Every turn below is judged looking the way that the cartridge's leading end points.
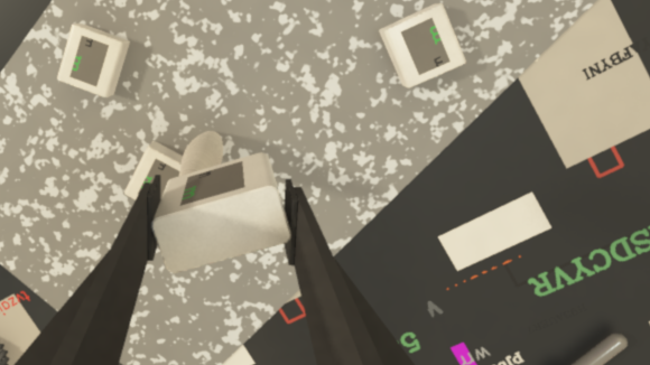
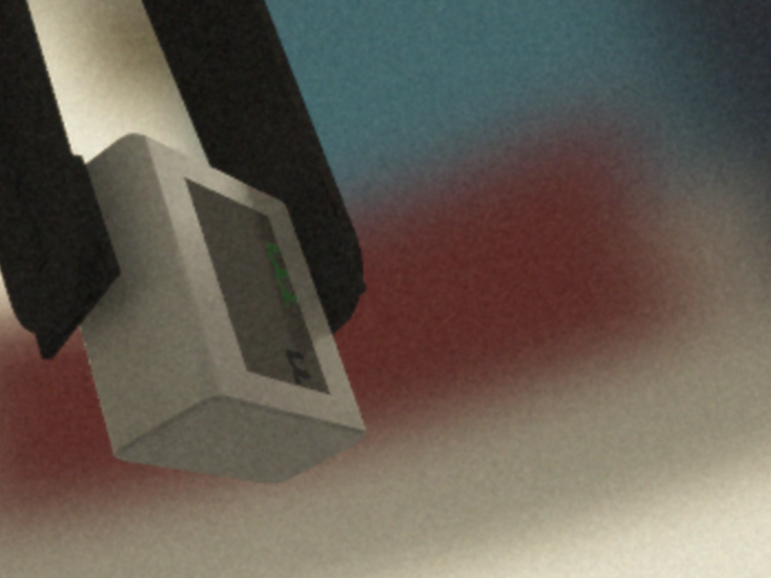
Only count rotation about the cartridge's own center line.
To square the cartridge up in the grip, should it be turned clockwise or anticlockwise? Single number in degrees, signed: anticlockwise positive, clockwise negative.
-19
